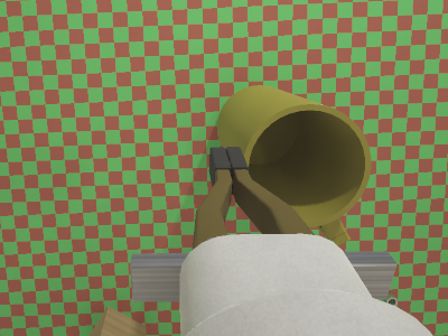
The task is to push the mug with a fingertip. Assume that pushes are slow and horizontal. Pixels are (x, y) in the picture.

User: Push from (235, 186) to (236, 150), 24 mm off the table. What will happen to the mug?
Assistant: It slides, and turns clockwise by about 20° (seen from above).

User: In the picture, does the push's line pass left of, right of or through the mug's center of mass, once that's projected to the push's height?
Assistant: Left of it

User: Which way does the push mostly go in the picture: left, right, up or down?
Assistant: up
